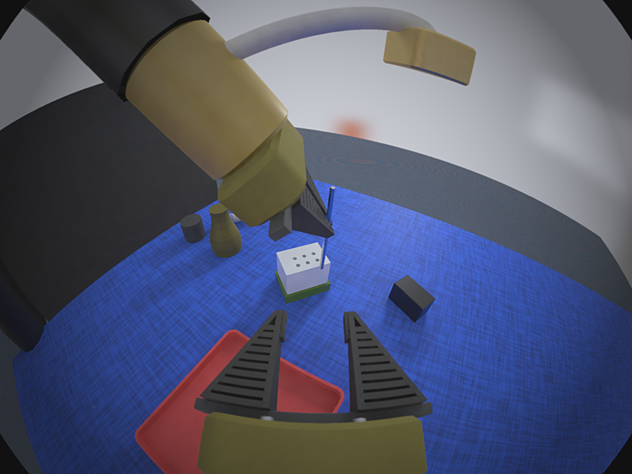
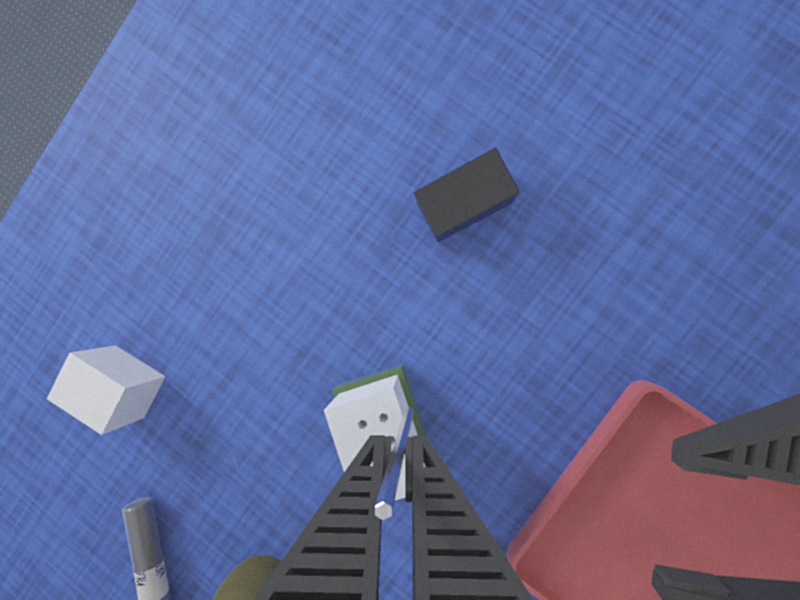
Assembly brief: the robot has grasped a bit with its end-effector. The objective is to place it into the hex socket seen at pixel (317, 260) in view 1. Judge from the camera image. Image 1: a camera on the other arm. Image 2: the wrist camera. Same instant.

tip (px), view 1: [321, 268]
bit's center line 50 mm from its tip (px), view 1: [327, 224]
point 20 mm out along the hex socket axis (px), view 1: [319, 244]
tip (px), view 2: [409, 411]
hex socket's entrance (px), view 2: [383, 417]
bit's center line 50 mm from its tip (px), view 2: [397, 455]
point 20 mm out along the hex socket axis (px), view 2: [378, 433]
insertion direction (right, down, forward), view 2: [0.05, 0.01, 1.00]
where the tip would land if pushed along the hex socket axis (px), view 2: [409, 411]
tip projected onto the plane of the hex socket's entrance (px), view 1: [321, 268]
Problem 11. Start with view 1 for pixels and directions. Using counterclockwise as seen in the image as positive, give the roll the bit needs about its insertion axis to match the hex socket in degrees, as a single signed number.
19
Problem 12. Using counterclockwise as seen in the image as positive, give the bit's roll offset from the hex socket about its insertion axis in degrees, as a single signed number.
-19
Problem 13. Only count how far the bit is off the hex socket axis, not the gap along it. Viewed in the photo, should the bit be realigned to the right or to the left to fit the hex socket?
Left
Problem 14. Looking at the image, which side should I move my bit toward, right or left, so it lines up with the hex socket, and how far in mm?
Left, 5 mm
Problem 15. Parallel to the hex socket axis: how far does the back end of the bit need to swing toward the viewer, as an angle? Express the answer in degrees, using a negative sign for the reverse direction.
+2
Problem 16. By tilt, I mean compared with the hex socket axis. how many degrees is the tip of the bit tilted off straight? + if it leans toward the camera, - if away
+2°
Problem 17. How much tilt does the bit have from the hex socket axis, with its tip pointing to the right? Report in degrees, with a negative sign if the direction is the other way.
0
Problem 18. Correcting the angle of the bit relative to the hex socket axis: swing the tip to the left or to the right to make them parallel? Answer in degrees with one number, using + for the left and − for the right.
0
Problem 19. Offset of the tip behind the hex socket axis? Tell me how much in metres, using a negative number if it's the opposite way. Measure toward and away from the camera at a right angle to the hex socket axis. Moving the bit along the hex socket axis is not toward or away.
-0.010
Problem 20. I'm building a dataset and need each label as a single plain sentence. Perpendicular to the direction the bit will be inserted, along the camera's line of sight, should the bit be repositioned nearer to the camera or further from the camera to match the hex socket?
It should be repositioned further from the camera.
